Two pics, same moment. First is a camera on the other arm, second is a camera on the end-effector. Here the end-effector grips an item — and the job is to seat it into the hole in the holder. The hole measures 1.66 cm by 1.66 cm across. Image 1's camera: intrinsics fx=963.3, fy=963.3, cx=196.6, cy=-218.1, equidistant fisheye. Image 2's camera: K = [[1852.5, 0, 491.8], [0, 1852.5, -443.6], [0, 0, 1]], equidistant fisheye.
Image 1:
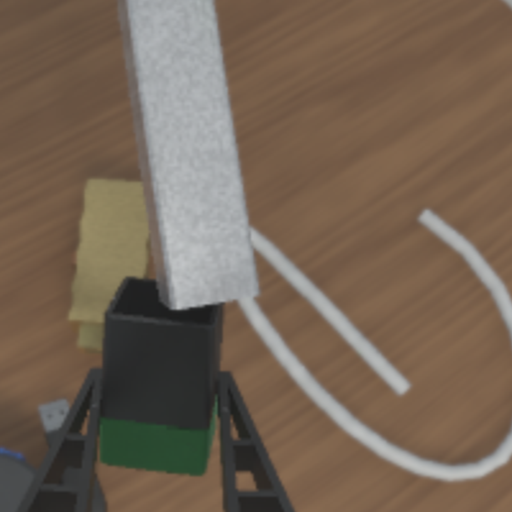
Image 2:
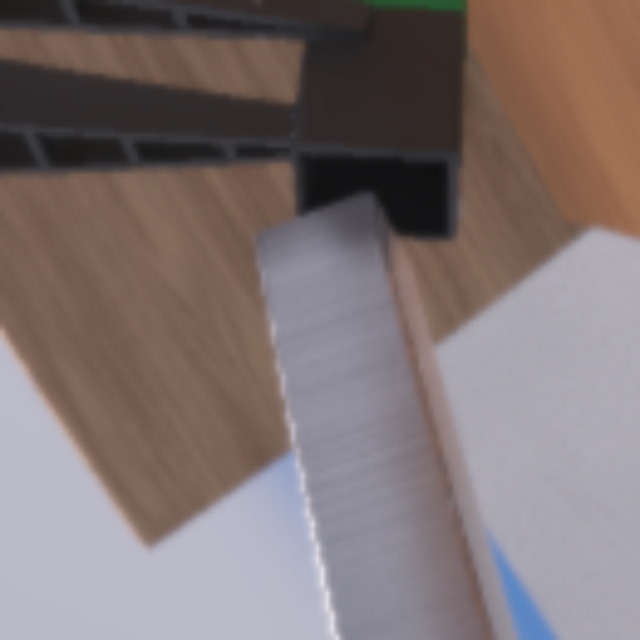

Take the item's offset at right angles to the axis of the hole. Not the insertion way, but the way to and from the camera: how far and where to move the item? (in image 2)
8.0 mm closer to the camera

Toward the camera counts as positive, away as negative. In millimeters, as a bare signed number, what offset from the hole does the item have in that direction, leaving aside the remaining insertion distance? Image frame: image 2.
-8.0

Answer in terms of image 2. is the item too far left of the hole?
yes

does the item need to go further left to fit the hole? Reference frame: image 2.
no

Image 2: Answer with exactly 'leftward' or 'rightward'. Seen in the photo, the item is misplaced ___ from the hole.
leftward

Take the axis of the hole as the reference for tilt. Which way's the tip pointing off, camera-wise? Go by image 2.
Away from the camera.

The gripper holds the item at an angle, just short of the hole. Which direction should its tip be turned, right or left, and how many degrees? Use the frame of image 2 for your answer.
Right, 13 degrees

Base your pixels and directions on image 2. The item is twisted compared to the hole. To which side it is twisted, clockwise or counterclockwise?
Counterclockwise
